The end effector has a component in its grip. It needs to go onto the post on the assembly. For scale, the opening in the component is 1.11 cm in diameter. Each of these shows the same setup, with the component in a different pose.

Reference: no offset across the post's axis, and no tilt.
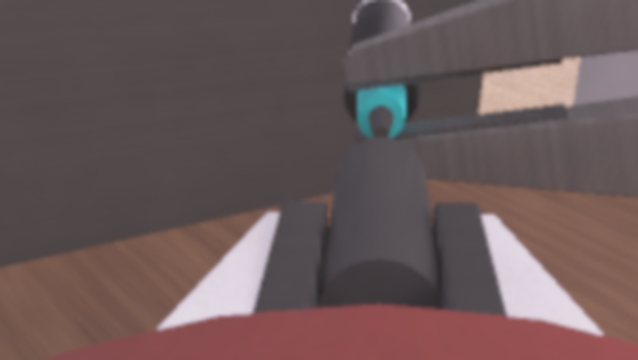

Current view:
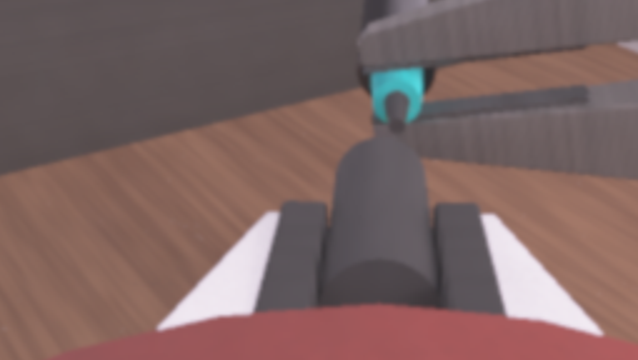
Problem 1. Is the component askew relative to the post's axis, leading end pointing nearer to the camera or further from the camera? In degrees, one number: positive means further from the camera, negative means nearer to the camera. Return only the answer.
8
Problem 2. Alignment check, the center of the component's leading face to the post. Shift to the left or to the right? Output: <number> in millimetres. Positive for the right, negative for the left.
2.6
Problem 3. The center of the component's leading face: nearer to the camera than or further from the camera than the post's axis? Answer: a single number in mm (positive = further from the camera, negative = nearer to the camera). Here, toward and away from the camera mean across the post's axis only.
0.3
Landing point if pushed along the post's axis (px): (382, 128)

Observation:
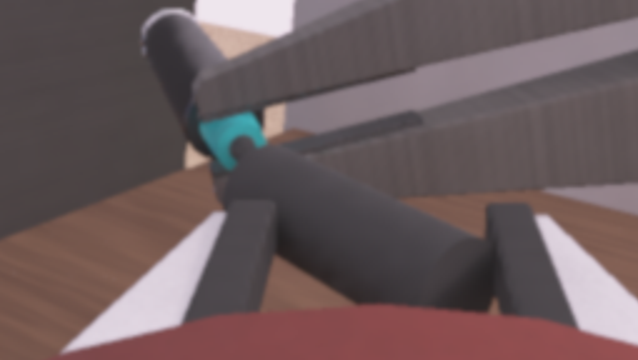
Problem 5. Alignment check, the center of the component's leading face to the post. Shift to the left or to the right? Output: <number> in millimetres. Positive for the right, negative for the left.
2.3
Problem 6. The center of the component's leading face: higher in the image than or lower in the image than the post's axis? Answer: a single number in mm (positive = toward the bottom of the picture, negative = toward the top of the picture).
-2.2
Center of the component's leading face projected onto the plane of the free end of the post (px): (240, 156)

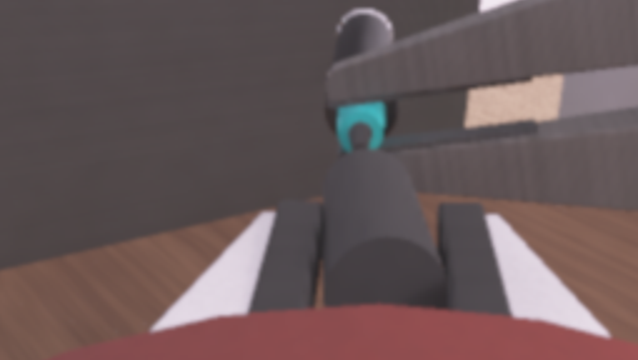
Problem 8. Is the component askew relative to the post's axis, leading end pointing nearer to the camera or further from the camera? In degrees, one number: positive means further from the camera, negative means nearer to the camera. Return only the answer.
6
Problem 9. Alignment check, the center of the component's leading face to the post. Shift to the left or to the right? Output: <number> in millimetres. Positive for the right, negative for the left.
-1.5
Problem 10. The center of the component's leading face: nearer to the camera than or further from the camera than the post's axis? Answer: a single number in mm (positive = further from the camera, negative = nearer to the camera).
-3.9
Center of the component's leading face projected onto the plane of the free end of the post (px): (368, 131)

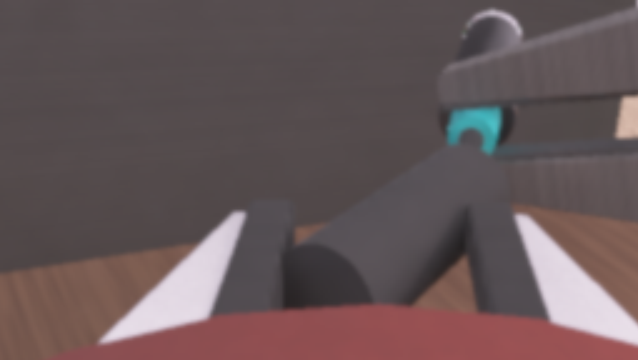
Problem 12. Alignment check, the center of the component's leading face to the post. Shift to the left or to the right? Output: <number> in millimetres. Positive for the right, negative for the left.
-1.0
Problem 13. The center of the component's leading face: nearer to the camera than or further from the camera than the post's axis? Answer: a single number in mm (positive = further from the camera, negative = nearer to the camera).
-4.1
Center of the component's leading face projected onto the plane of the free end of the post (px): (477, 137)

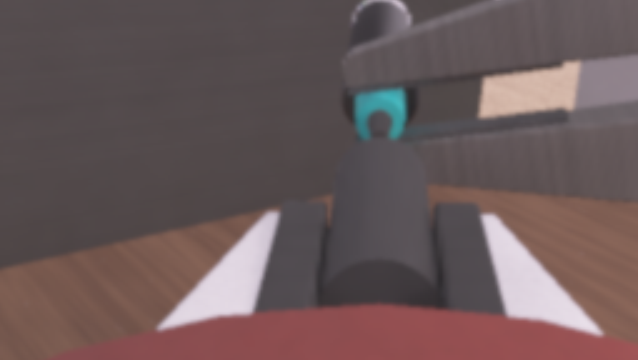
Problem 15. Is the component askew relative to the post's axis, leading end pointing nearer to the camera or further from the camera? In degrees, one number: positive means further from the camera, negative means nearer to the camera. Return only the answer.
0
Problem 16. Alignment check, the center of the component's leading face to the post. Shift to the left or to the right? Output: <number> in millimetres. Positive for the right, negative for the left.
-0.3
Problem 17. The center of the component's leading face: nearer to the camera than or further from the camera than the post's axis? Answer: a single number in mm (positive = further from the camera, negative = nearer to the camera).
-0.2
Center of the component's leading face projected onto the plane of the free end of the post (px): (381, 138)

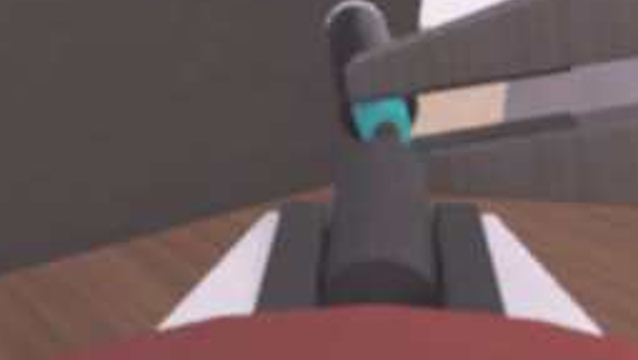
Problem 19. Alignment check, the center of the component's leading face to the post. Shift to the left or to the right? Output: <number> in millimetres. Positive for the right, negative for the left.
3.0
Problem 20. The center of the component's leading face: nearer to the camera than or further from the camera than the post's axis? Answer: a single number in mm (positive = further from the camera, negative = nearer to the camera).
-1.0
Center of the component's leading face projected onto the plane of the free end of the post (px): (373, 151)

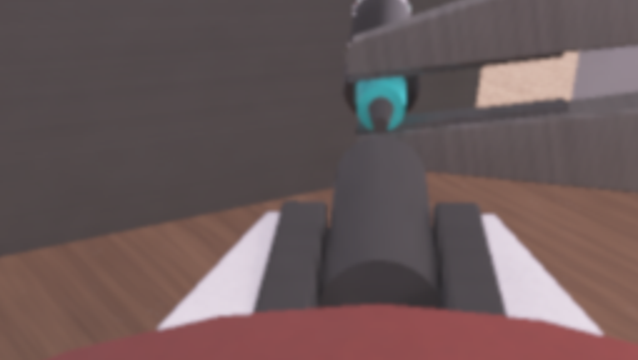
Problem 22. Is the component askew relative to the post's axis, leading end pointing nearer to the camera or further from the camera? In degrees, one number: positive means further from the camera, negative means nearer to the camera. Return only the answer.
0
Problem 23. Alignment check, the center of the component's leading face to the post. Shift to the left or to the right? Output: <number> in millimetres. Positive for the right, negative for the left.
-0.1
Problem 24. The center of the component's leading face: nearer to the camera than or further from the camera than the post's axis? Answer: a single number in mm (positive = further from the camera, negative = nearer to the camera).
1.6
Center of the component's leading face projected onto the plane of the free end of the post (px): (381, 134)
